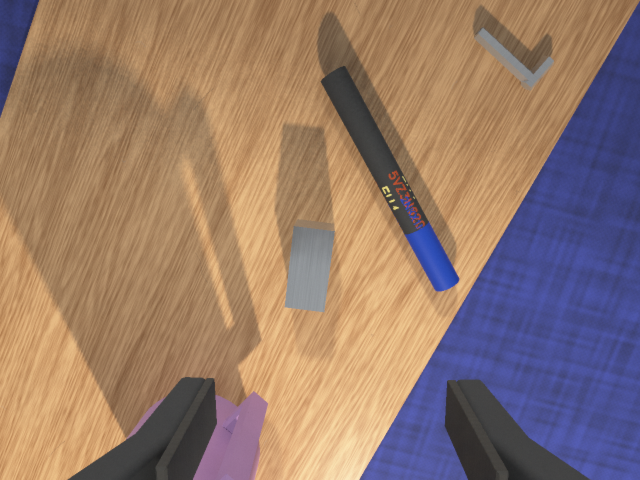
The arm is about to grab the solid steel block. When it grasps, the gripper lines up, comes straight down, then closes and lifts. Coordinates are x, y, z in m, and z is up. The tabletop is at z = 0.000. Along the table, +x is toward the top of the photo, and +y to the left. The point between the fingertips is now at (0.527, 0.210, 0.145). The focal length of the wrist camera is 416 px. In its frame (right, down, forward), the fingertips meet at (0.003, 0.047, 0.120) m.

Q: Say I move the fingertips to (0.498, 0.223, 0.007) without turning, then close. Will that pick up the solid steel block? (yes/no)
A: no

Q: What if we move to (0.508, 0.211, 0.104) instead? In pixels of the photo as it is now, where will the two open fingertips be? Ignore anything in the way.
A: (242, 386) and (410, 387)

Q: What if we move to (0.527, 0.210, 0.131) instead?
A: (227, 377) and (433, 379)

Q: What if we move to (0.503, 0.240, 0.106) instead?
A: (168, 399) and (336, 401)

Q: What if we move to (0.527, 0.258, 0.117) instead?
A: (103, 355) and (287, 356)
